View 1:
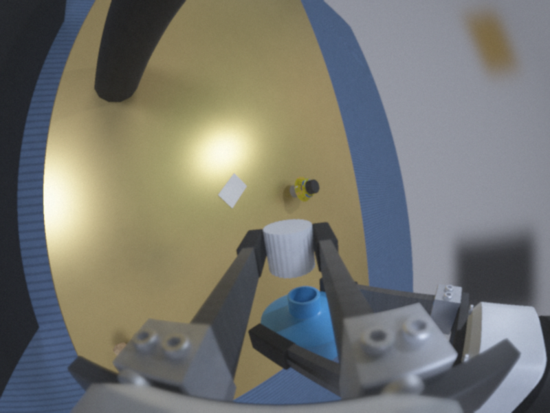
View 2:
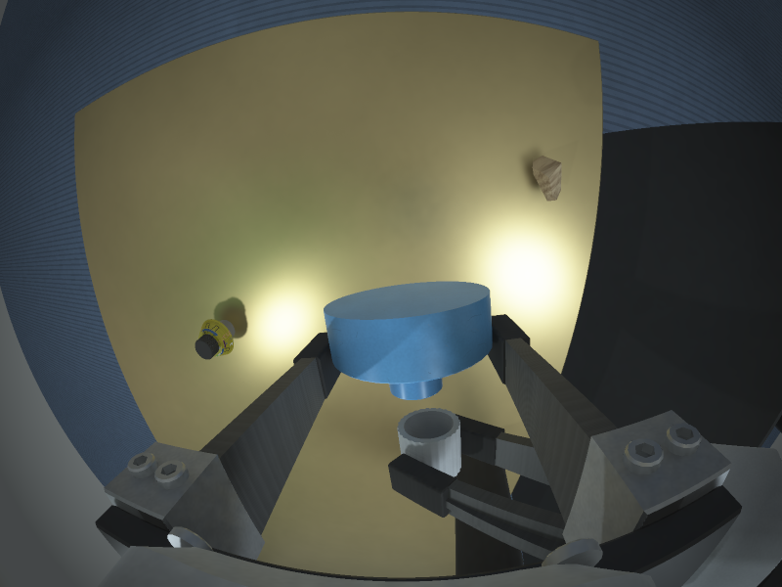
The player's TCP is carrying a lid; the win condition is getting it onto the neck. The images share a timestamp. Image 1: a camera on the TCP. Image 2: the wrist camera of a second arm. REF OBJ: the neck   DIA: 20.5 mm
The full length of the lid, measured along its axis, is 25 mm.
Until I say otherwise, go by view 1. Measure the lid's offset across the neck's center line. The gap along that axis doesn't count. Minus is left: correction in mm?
5.0 mm

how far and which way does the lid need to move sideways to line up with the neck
5.0 mm right
